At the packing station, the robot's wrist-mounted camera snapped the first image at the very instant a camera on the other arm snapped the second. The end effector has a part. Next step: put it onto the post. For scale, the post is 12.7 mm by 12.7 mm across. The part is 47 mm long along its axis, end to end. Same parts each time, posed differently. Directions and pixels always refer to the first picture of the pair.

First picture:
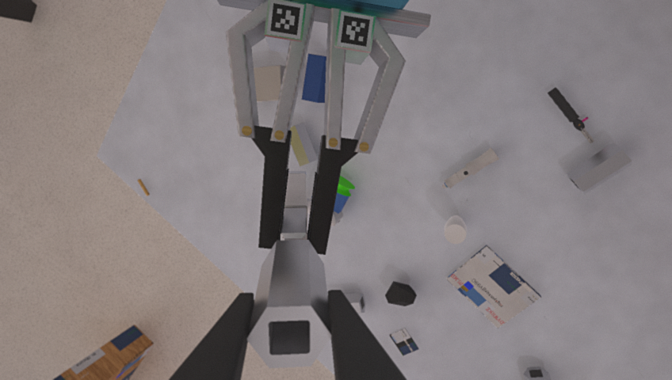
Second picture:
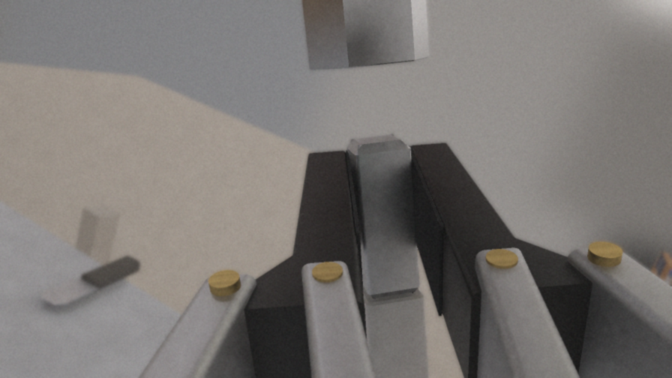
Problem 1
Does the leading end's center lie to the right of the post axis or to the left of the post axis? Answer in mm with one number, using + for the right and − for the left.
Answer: 0.0

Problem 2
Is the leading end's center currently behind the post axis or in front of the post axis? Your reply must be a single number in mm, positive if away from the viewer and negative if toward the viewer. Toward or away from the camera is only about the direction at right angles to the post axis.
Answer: 0.0

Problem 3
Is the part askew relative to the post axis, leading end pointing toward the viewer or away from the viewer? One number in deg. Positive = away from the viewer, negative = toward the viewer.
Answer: 0

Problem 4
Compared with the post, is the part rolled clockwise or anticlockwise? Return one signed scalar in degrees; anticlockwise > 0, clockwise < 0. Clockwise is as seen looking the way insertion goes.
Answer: 0

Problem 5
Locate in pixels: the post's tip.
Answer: (293, 246)

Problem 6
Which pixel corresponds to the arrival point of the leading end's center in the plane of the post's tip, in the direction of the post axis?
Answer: (293, 246)

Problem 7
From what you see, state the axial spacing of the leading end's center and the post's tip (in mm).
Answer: 16.9 mm

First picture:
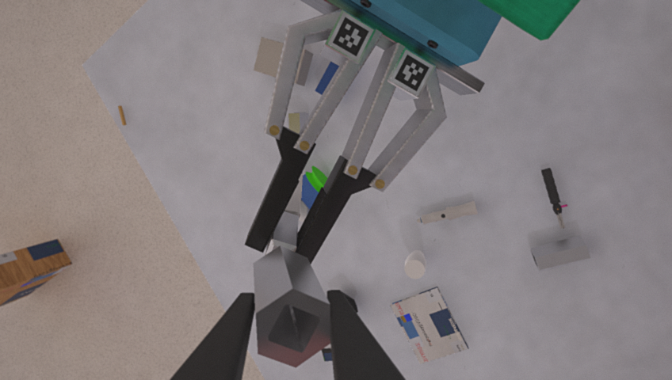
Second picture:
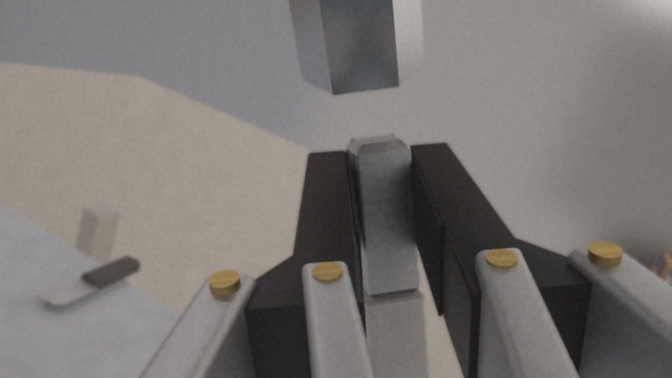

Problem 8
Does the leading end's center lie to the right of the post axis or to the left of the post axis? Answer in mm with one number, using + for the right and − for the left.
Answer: 1.8

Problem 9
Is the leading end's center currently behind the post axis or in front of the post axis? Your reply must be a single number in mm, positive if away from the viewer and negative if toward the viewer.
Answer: 0.3

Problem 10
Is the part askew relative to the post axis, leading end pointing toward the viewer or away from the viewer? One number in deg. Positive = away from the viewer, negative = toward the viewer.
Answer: 15

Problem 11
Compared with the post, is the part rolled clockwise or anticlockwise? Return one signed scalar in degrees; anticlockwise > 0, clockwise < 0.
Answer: -10

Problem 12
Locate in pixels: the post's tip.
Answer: (280, 255)

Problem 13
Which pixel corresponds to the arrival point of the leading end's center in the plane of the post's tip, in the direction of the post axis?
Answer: (283, 256)

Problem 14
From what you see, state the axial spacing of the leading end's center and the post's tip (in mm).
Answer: 15.2 mm

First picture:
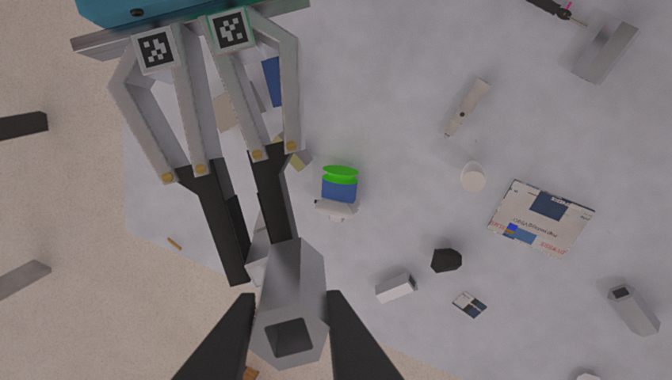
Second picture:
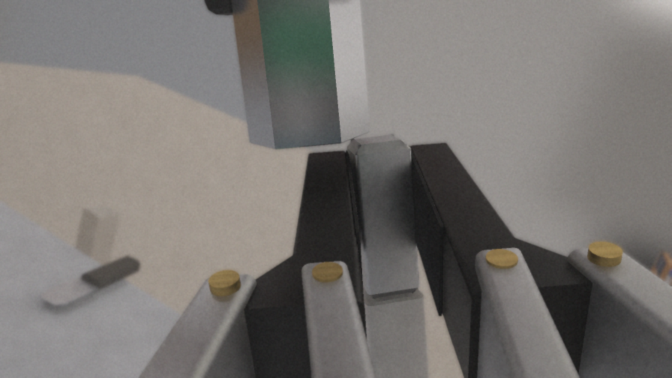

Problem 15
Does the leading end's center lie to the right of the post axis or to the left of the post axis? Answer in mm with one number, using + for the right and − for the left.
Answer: 13.0

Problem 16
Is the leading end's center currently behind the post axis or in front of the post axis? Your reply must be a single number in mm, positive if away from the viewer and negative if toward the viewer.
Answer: -7.8

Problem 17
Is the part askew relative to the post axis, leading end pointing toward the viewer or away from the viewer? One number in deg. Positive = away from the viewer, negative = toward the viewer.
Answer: 0

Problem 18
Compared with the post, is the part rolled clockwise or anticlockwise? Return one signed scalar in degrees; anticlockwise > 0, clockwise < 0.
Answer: -7

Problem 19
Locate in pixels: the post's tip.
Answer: (262, 274)

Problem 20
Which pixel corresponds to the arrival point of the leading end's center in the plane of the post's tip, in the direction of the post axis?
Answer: (293, 261)

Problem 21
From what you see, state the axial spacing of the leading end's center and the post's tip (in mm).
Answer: 2.1 mm

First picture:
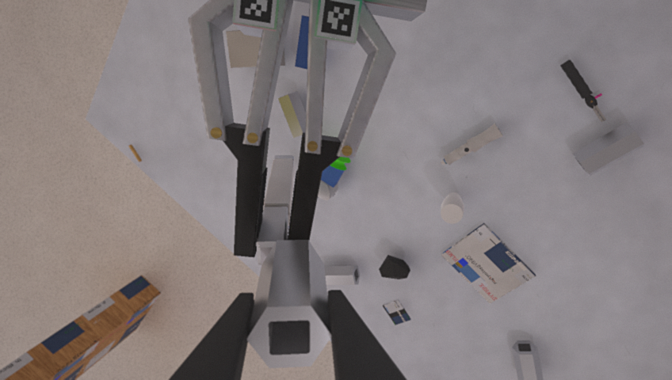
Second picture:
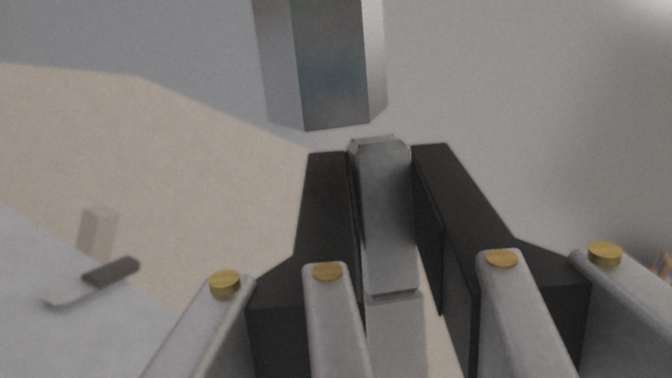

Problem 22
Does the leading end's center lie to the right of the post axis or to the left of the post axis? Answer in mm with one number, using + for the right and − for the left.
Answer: 10.2

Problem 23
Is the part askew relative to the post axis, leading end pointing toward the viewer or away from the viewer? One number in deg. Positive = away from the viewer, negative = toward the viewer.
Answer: 7

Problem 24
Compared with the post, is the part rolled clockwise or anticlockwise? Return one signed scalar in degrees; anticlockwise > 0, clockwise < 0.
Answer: 0

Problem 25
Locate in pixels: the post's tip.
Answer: (270, 255)

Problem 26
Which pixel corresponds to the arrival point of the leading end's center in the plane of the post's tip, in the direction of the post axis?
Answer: (293, 255)

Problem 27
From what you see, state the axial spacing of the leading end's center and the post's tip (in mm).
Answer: 6.7 mm

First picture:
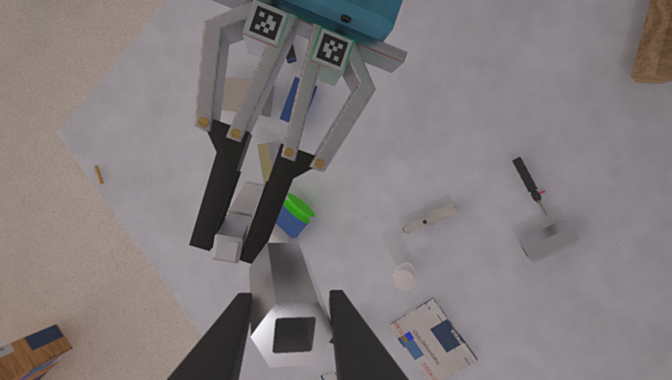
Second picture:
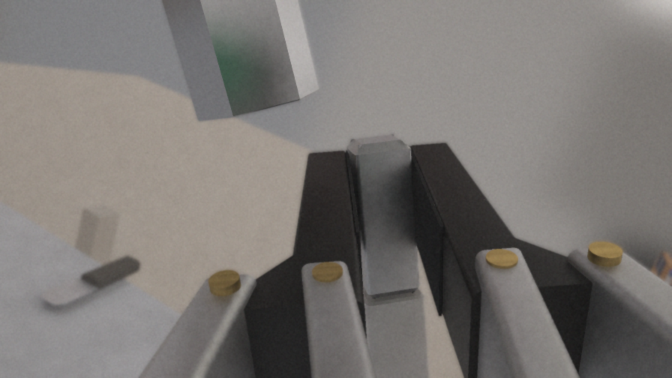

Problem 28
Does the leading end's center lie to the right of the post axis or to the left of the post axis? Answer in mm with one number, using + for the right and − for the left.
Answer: 25.1

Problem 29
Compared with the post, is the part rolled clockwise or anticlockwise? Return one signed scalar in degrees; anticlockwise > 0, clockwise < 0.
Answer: 6

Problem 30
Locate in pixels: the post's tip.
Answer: (226, 250)

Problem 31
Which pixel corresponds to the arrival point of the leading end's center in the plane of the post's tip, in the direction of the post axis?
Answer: (281, 257)

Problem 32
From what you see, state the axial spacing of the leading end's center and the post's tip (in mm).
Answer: 10.6 mm

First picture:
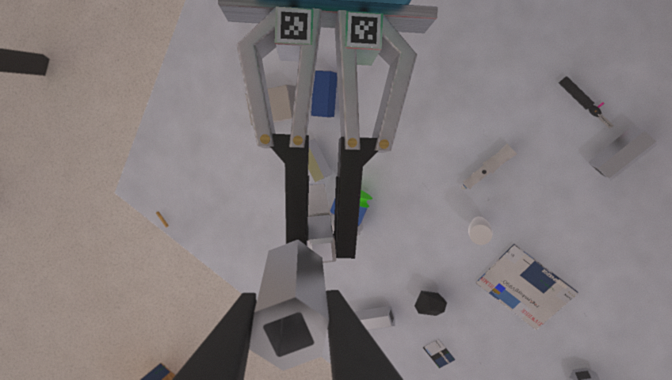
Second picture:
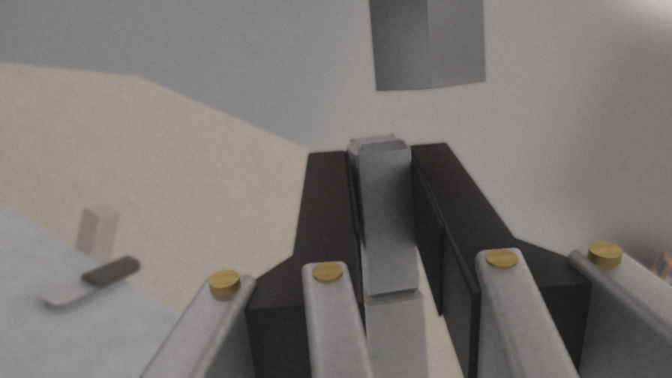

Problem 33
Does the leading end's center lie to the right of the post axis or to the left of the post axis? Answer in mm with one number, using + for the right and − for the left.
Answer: -13.2

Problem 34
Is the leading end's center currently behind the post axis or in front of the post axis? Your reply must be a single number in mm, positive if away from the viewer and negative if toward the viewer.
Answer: 2.0

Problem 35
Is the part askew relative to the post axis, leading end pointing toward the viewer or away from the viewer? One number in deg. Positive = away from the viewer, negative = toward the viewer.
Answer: 0

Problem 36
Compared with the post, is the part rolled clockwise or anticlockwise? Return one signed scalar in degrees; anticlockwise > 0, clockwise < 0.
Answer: 15

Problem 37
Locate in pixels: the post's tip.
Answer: (322, 252)

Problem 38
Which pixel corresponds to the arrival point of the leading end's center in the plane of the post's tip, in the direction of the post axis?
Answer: (294, 257)

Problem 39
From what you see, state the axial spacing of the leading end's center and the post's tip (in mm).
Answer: 10.9 mm
